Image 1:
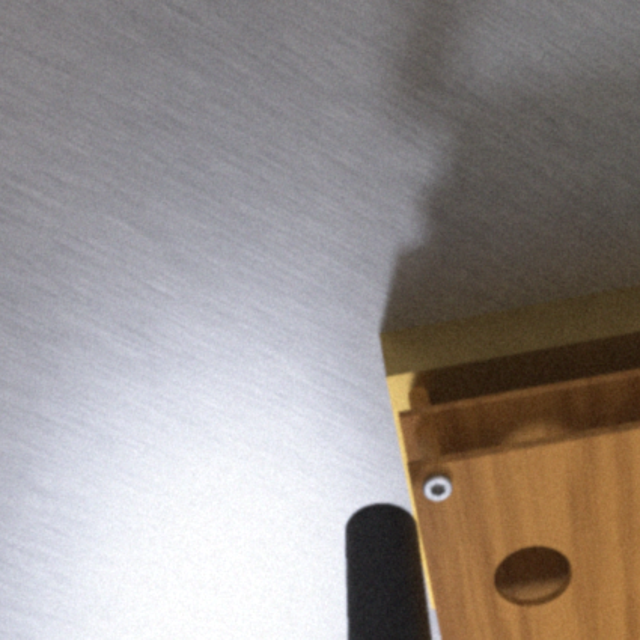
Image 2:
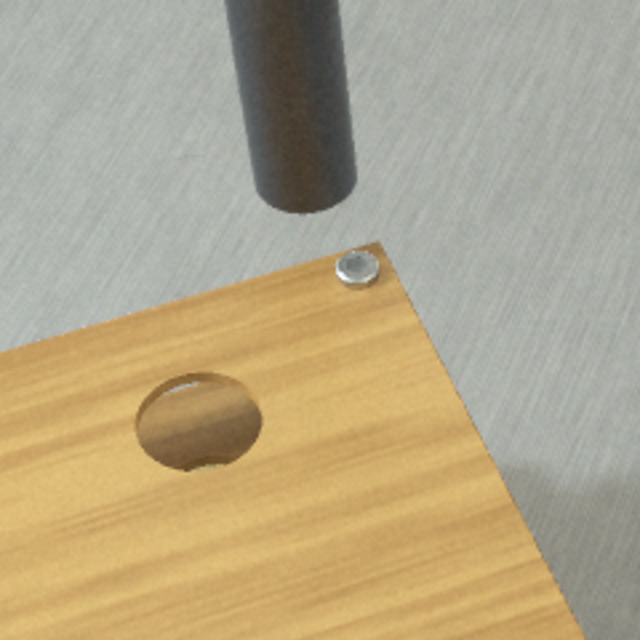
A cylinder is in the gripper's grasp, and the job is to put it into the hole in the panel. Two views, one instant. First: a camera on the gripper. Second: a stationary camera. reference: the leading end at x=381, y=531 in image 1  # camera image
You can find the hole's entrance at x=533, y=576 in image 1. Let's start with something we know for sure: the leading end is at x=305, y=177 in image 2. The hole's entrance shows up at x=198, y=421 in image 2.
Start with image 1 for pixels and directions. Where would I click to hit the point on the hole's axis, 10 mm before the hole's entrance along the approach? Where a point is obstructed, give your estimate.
x=543, y=609

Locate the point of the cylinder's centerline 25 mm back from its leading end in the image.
x=388, y=625

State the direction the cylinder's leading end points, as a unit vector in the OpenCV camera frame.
[0.01, -0.45, 0.89]

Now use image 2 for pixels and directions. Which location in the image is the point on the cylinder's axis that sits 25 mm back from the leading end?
x=287, y=40

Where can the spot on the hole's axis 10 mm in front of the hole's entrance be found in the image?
x=190, y=374

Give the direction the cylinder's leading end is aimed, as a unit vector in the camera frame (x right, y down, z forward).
[0.01, 0.56, 0.83]

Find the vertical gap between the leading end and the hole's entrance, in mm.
8.6 mm

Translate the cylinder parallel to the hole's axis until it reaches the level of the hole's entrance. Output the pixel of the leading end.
x=310, y=218

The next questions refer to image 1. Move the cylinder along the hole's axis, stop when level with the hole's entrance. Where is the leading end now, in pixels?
x=378, y=504

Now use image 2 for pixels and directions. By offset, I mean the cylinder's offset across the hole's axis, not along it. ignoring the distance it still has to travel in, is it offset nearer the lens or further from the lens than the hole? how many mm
further from the lens, 36.3 mm

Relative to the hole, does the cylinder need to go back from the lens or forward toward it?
Forward toward the lens, 36.3 mm.
